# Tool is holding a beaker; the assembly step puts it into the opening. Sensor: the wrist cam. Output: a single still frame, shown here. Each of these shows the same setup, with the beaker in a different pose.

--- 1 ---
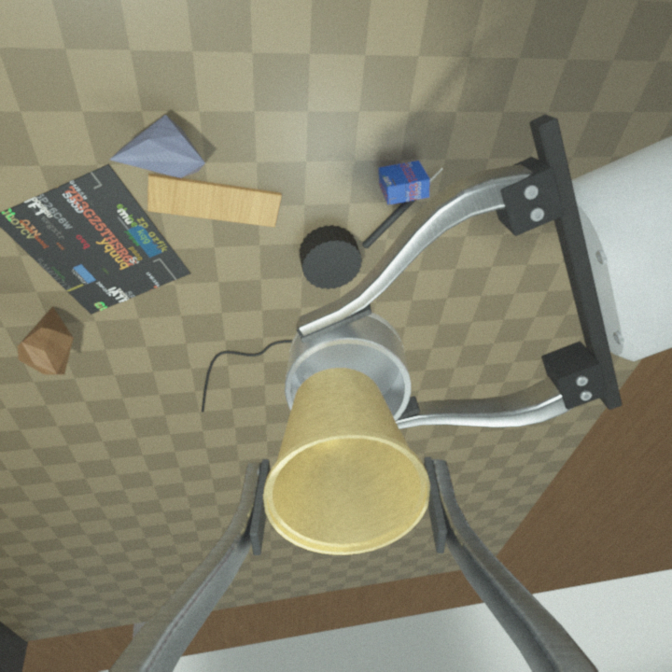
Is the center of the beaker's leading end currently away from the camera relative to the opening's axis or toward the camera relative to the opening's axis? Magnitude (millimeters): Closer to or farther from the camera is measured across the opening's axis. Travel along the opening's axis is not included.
0 mm
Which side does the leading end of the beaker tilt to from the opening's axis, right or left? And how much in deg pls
Left, 4 degrees
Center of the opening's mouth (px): (347, 392)

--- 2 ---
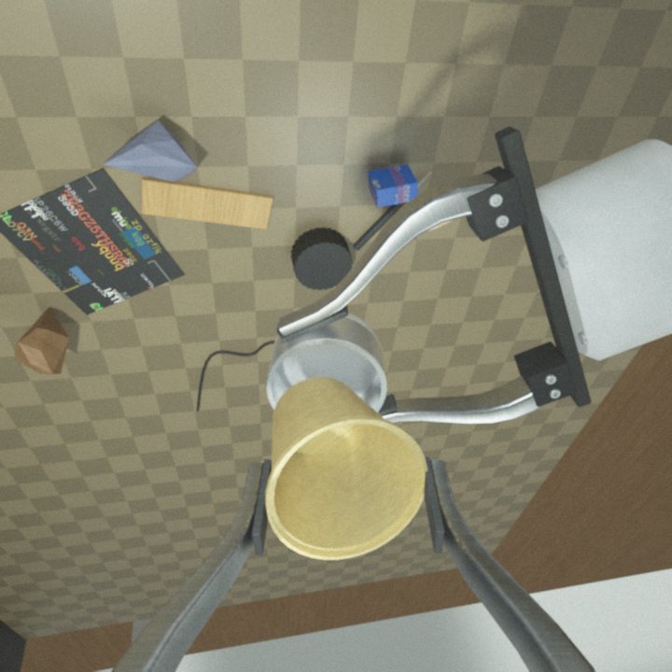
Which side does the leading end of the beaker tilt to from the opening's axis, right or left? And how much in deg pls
Left, 14 degrees
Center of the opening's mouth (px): (326, 390)

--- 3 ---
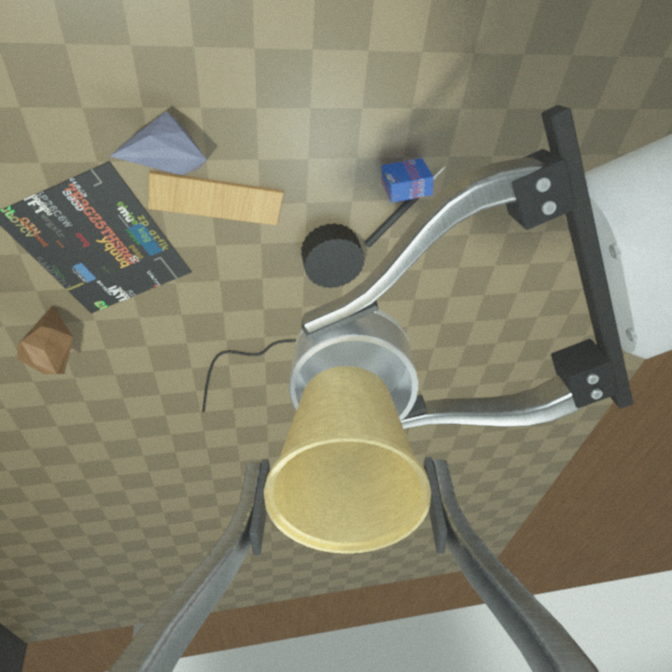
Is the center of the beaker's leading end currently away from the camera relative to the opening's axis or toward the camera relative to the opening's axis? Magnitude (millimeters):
Away, 2 mm
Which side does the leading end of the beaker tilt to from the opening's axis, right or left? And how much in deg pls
0 degrees
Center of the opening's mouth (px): (353, 390)

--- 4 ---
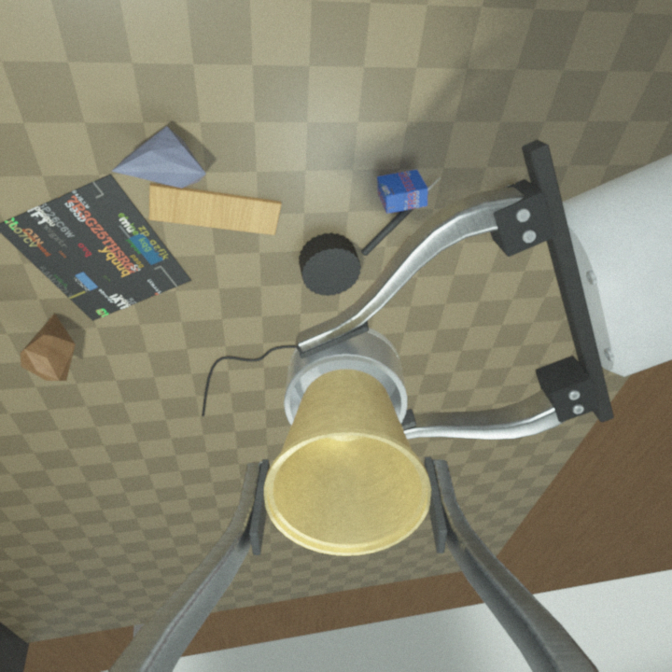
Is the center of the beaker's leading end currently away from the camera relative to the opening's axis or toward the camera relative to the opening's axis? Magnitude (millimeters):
Toward, 7 mm
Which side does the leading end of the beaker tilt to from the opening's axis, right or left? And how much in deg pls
0 degrees
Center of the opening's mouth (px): (345, 406)

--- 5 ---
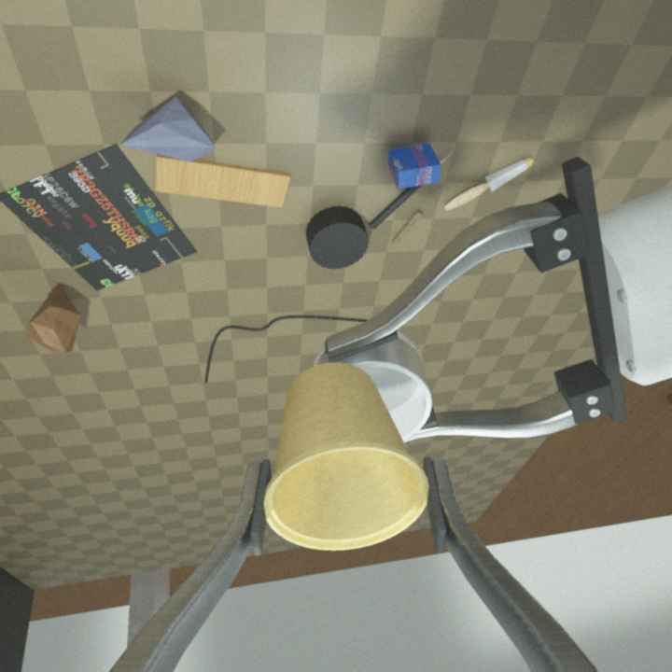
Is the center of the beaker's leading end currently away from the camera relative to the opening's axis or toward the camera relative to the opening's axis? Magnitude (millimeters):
Toward, 18 mm
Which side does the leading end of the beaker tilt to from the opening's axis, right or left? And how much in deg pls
Left, 6 degrees
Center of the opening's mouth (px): (371, 408)

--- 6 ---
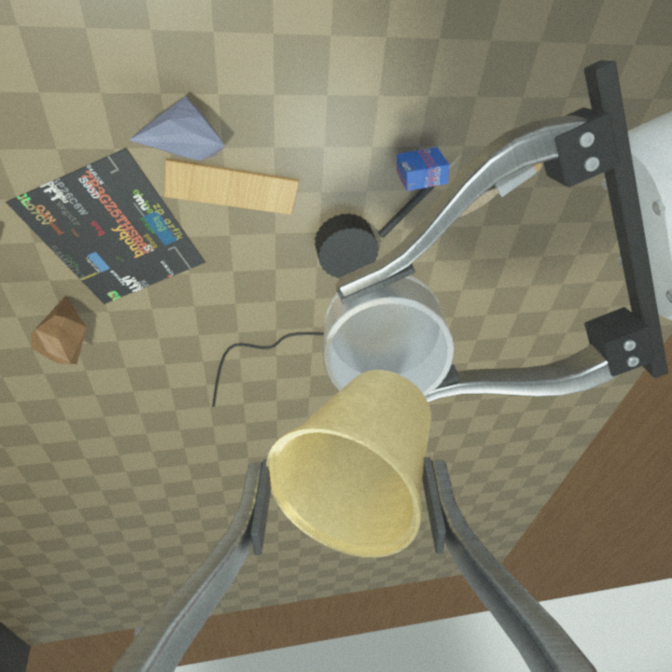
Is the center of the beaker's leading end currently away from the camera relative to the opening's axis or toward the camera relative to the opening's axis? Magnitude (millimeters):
Away, 15 mm
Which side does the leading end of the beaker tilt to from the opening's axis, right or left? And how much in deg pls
Right, 22 degrees
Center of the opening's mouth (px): (388, 356)

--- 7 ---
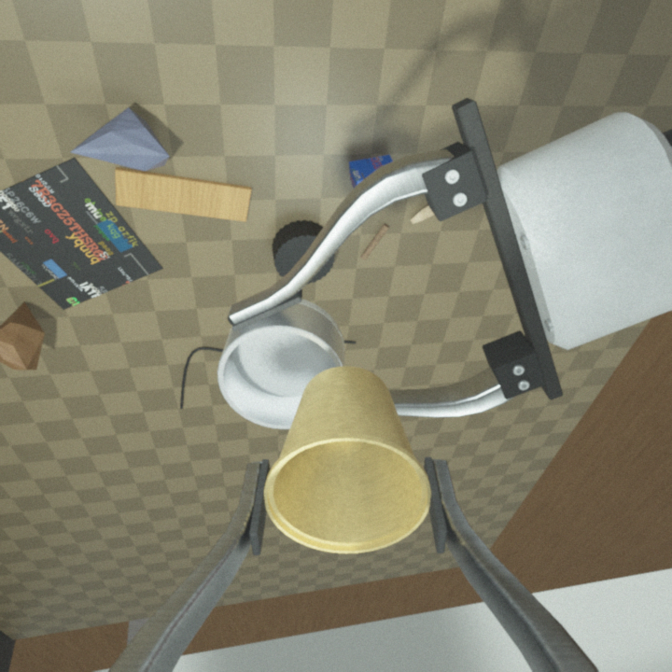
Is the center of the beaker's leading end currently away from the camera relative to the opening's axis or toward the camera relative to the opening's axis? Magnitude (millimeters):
Away, 2 mm
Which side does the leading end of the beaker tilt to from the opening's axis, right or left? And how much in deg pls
0 degrees
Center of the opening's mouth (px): (281, 381)

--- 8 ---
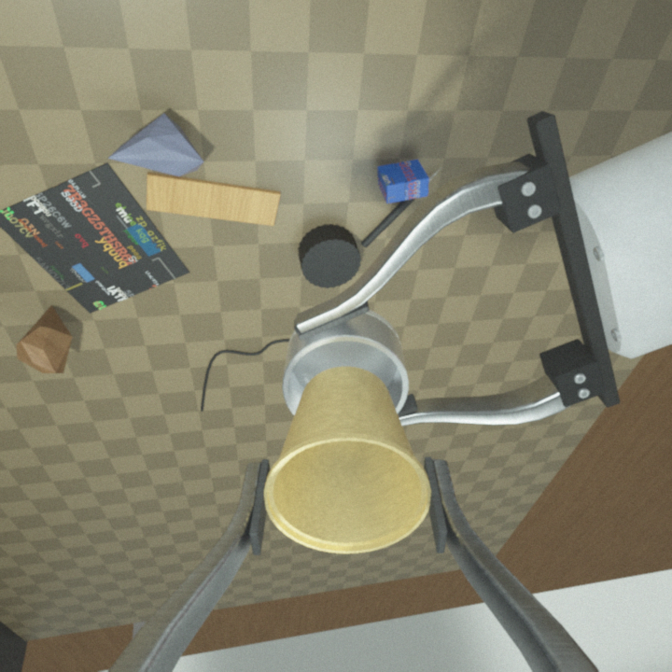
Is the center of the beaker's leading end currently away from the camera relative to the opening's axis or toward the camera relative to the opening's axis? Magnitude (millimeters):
0 mm
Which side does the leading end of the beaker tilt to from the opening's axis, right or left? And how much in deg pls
0 degrees
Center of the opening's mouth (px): (345, 389)
